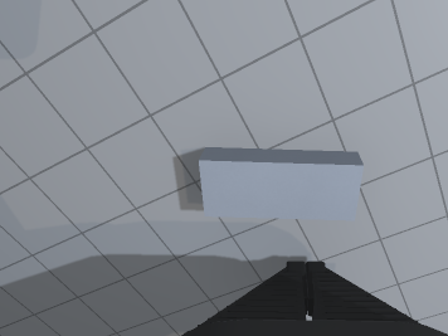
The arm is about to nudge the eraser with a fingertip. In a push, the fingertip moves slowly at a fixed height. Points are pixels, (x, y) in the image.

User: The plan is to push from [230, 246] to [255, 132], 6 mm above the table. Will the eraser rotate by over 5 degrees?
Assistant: Yes.
